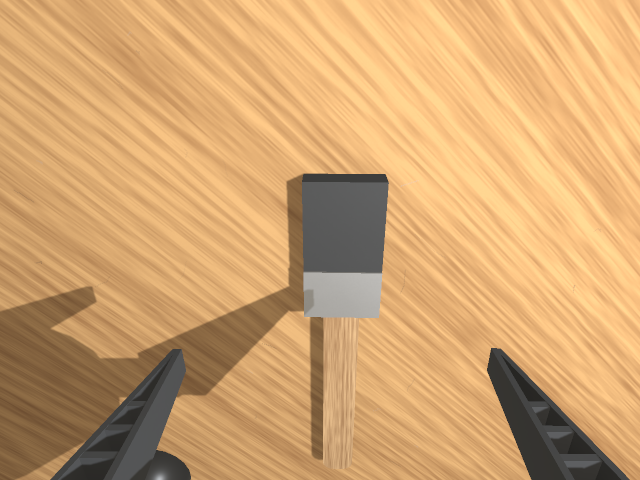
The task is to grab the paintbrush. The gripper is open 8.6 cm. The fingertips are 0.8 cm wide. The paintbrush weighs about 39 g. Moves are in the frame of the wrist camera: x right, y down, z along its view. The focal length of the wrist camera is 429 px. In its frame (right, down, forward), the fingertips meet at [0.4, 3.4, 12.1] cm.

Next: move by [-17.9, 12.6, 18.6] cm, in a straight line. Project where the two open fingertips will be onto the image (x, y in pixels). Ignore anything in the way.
[16, 463] and [134, 464]

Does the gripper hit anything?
Yes

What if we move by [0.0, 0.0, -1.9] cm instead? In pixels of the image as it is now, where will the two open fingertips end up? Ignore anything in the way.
[159, 381] and [519, 381]

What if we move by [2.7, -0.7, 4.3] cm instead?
[288, 311] and [514, 310]

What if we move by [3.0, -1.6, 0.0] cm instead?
[288, 304] and [595, 303]

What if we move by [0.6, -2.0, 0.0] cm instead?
[205, 288] and [510, 286]

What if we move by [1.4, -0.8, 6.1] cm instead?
[261, 300] and [463, 299]

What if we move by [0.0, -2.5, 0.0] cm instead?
[183, 270] and [488, 268]

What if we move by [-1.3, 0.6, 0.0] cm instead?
[137, 379] and [441, 379]

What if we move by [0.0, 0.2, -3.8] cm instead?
[123, 422] and [566, 423]
